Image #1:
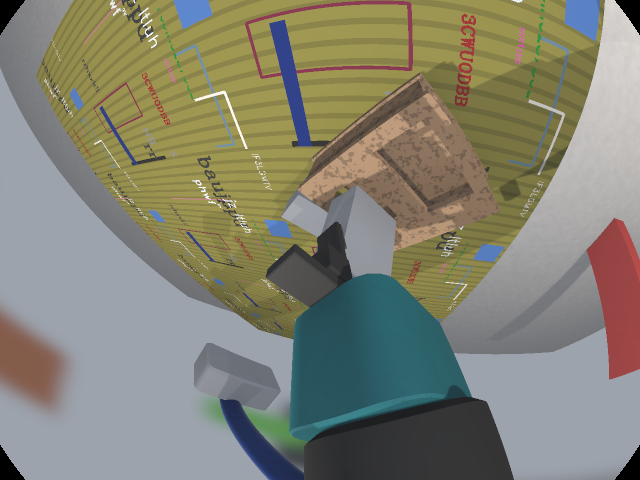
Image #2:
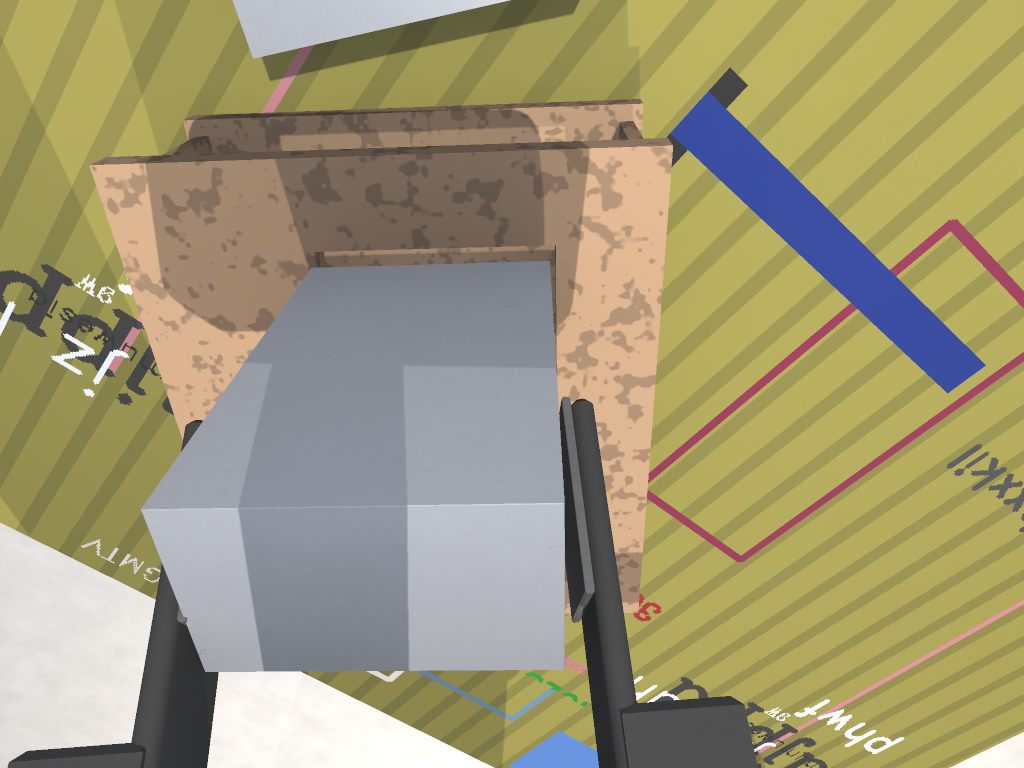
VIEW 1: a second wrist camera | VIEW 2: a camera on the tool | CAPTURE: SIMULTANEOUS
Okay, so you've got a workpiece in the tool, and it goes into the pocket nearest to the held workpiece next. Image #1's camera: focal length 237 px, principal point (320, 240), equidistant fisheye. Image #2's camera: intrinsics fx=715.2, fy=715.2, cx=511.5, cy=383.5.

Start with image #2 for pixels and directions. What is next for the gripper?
It's lined up and straight, so push it straight in.
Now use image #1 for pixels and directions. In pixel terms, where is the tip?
(364, 210)
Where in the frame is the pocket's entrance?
(365, 205)
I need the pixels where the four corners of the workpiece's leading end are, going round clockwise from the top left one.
(331, 200), (357, 184), (396, 221), (370, 232)
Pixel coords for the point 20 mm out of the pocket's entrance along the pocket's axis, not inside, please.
(361, 226)
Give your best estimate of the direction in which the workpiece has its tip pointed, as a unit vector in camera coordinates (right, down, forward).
[0.25, -0.80, 0.54]
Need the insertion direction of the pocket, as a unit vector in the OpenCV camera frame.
[0.25, -0.80, 0.55]
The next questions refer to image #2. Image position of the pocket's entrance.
(440, 315)
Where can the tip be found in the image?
(436, 327)
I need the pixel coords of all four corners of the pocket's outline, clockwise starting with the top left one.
(314, 251), (555, 245), (556, 373), (338, 377)
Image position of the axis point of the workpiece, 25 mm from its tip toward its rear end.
(418, 398)
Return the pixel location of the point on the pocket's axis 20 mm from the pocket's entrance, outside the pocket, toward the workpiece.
(427, 366)
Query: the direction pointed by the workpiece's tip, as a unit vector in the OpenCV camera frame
[0.02, -0.51, 0.86]
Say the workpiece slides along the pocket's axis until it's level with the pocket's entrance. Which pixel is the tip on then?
(439, 315)
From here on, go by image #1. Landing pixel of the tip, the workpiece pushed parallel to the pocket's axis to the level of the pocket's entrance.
(365, 205)
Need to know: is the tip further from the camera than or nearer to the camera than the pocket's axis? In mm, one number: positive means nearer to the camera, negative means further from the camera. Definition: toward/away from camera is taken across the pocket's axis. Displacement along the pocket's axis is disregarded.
-0.1
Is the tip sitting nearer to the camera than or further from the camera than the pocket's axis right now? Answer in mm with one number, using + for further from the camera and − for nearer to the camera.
+0.1
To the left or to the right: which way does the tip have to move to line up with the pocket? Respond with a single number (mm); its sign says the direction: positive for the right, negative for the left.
-0.2
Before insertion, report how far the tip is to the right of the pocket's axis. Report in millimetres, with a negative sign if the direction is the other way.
+0.2
